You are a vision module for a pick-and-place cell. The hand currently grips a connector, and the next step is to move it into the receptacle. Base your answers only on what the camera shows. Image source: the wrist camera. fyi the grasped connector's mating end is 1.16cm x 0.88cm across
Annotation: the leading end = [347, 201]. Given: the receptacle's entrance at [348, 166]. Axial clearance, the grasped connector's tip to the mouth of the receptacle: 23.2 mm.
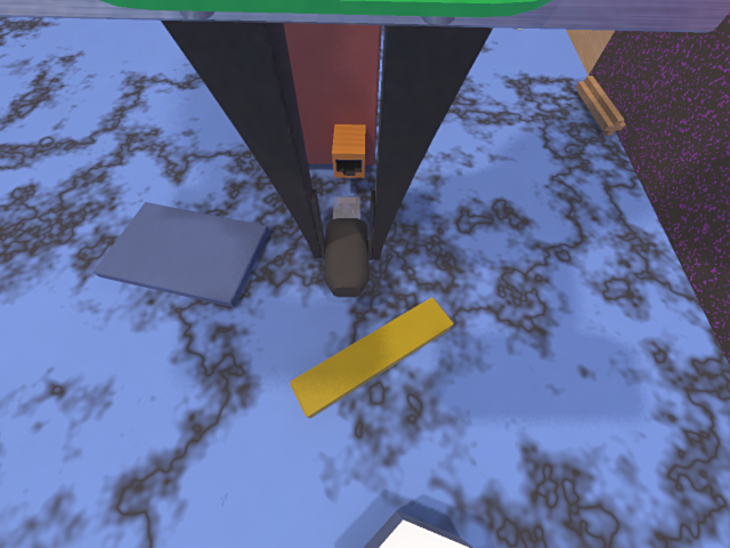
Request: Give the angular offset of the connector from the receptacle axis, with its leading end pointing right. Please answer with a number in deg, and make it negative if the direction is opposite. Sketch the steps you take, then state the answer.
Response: Leading end at [347, 201]
30 mm back along its center line: [346, 256]
If it were straight, that would be at [343, 257]
The difference has a component of 2.8 px right
At about 2.44 px/mm, that's 2.8 / 2.44 = 1.1 mm
Its back end leans asin(1.1 / 30) = 2° that way, so its leading end points left
=> -2

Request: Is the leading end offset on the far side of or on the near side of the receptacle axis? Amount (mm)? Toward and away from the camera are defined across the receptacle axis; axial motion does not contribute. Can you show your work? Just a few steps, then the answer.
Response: Leading end at [347, 201], receptacle at [348, 166]
Gap along the axis ≈ 23.2 mm
Pushed straight in, it lands at [349, 166]
Its miss has a component of 0.1 px to the far side
Scale that way ≈ 1.59 px/mm
Offset = 0.1 / 1.59 = 0.1 mm
=> far side, 0.1 mm

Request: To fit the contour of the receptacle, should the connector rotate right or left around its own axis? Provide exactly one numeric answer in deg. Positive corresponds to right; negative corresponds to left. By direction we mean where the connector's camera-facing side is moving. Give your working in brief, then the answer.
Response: Across its leading end, its midline runs from [334, 202] to [359, 201]
Matched to the receptacle, that would run from [334, 202] to [359, 201]
So it's rolled about 0°
=> 0
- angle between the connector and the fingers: 86°
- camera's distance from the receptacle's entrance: 16.8 cm
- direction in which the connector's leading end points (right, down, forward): [-0.03, -0.86, 0.51]
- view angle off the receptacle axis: 42°
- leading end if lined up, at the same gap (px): [346, 201]
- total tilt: 3°
